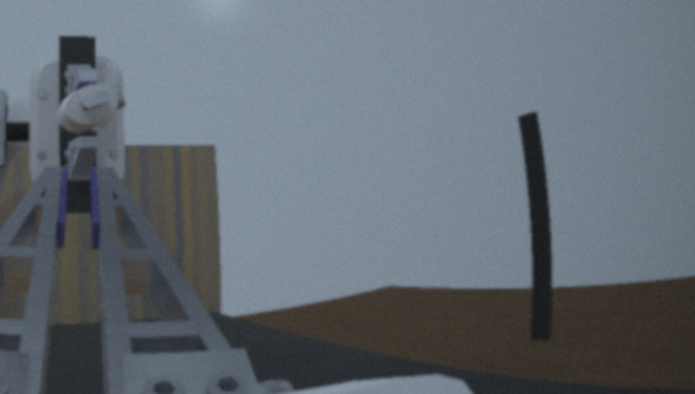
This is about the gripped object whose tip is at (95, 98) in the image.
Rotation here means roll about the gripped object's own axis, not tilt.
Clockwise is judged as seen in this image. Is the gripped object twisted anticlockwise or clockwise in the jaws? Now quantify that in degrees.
19° anticlockwise

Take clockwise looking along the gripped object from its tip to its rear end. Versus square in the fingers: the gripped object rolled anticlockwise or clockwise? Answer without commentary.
Anticlockwise

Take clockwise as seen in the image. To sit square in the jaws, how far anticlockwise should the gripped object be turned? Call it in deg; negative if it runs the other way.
-19

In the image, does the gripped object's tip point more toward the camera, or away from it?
Toward
